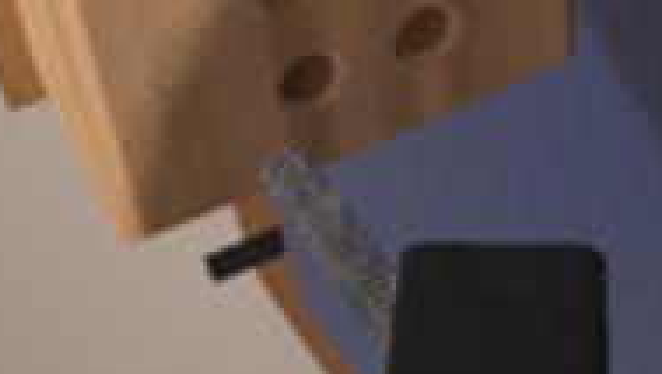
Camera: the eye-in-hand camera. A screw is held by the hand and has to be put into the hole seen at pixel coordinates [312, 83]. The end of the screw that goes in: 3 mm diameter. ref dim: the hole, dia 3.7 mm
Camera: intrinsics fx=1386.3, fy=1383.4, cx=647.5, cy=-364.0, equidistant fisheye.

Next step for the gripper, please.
Shift the screw 4 mm right and 2 mm away from the camera. Then push it straight in.
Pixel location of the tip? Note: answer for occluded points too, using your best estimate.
[286, 167]
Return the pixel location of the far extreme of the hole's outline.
[324, 100]
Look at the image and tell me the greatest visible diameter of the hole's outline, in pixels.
60 px
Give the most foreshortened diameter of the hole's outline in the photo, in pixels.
41 px
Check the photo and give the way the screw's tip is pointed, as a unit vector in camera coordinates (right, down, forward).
[-0.60, -0.35, 0.72]
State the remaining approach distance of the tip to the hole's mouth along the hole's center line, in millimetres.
6 mm
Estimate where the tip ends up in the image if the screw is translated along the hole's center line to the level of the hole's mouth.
[245, 106]
